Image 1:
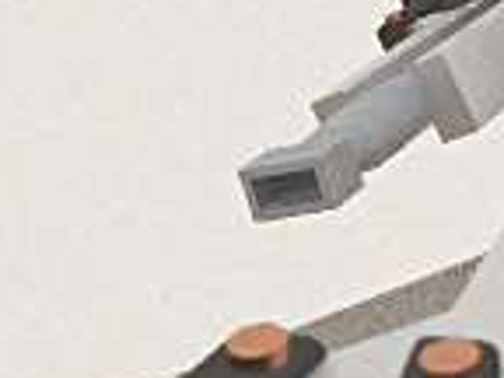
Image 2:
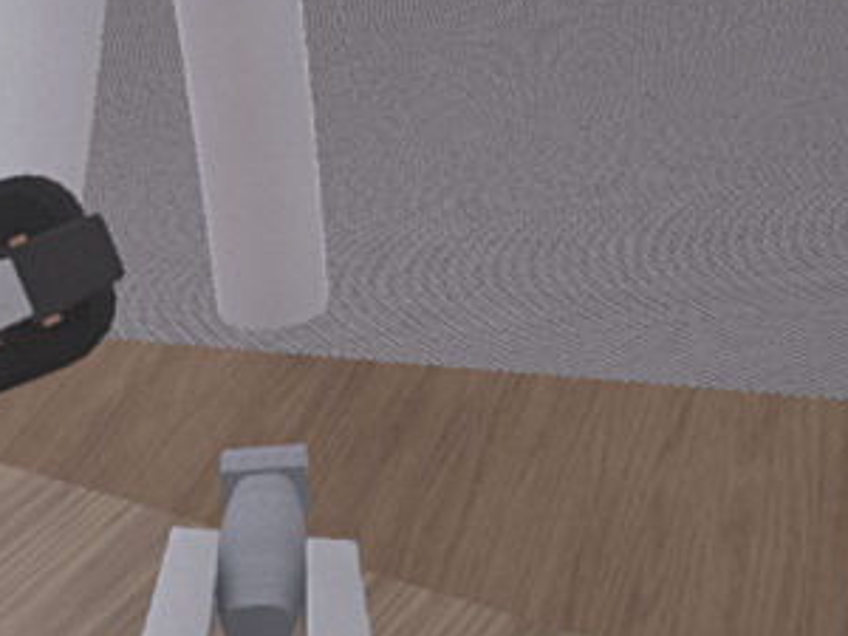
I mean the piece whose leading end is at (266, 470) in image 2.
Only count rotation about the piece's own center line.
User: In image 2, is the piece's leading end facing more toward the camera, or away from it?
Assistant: away
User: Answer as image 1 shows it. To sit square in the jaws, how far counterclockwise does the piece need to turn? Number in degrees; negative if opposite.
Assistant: 9
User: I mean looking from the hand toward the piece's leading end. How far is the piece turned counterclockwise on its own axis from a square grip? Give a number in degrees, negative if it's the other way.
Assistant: 9
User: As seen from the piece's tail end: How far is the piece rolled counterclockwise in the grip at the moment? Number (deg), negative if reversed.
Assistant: 9
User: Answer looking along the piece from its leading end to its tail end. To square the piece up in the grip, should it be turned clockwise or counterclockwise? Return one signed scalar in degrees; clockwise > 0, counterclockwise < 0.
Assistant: -9
